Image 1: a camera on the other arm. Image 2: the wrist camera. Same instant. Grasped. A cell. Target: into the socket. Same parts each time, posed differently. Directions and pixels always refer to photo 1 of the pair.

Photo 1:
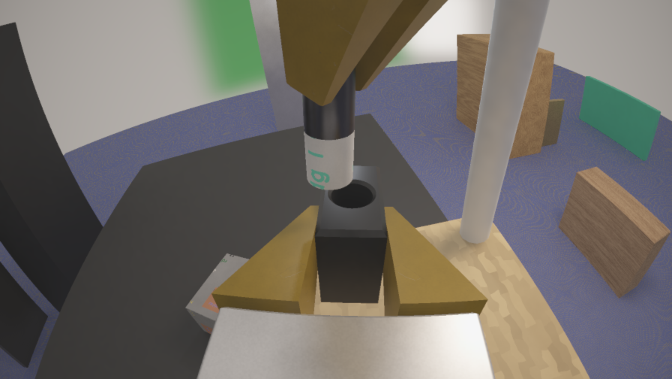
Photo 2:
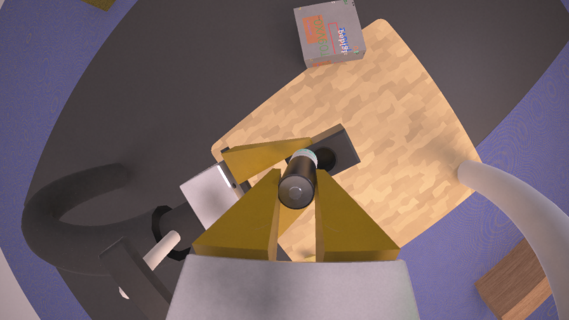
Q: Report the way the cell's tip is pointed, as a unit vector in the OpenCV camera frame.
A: [0.00, 0.79, 0.61]

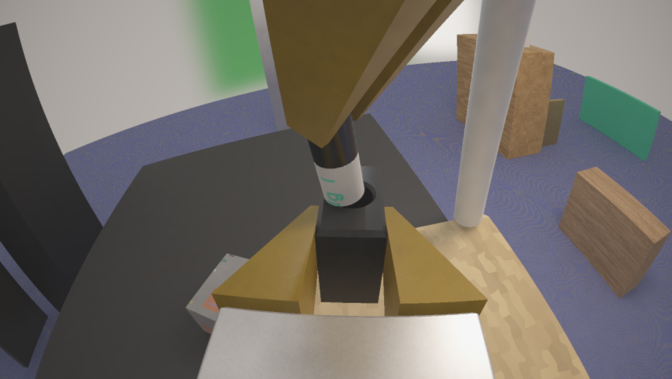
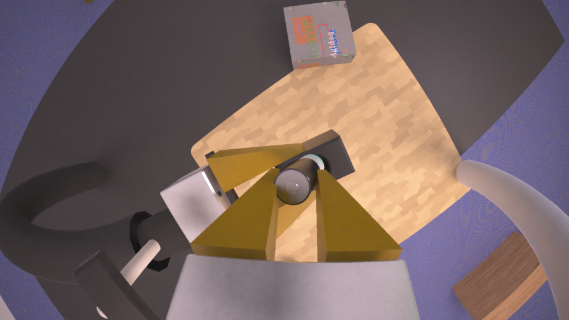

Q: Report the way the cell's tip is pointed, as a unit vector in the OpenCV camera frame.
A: [0.18, 0.70, 0.70]

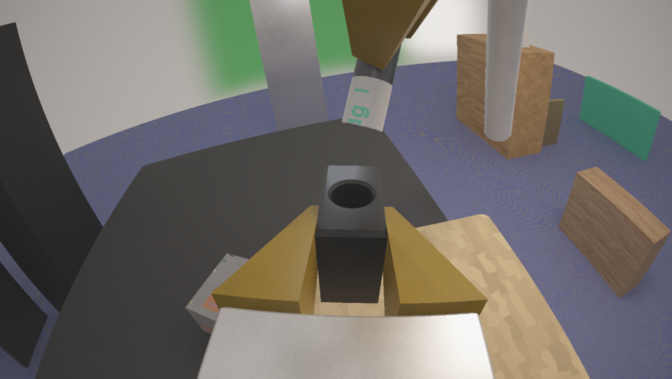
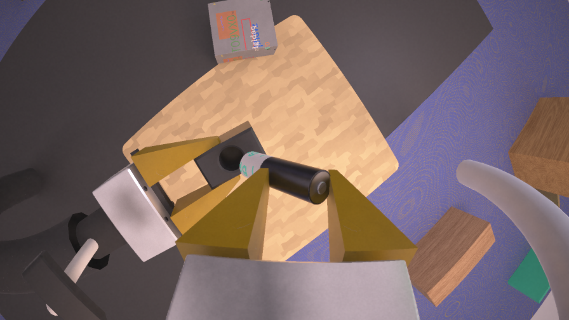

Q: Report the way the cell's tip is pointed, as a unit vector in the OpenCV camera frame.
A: [-0.22, 0.96, 0.16]

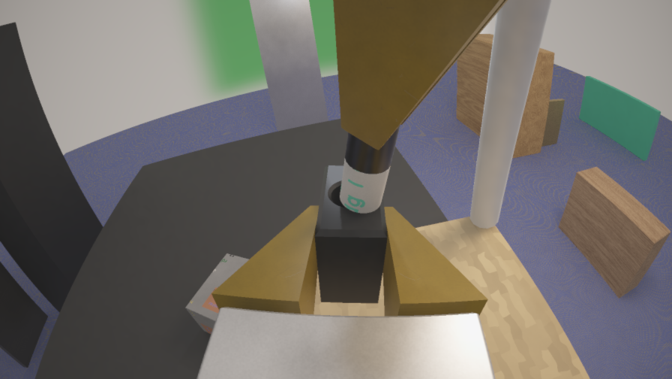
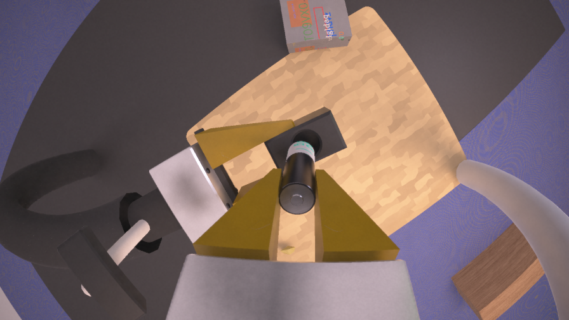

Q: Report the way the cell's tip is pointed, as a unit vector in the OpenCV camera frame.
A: [-0.09, 0.73, 0.68]

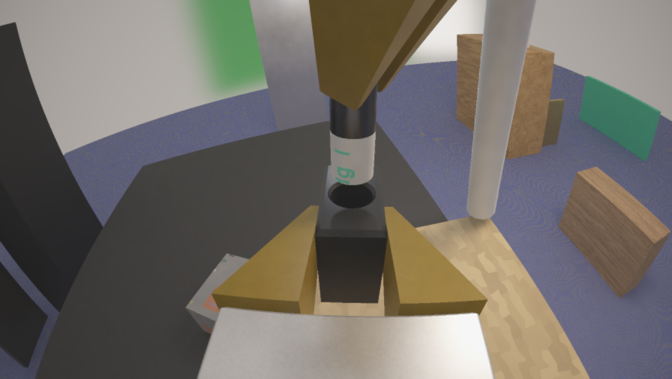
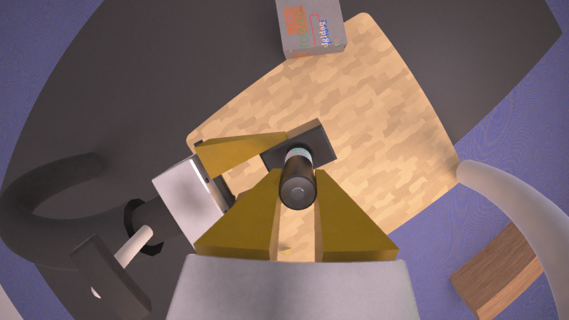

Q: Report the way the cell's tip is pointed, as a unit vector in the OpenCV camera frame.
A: [0.01, 0.79, 0.61]

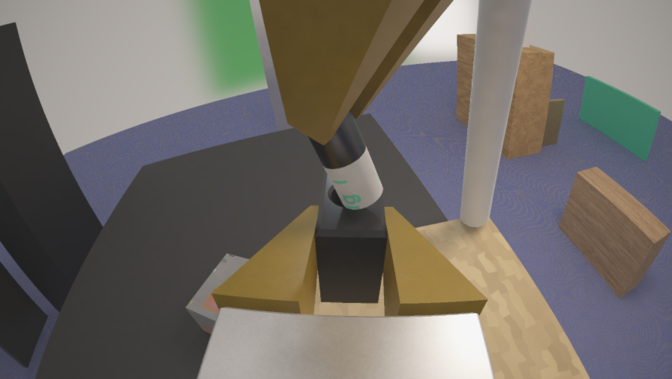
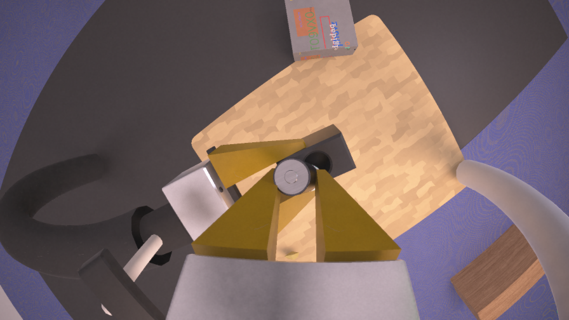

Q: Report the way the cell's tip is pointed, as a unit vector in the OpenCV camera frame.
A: [0.38, 0.73, 0.57]
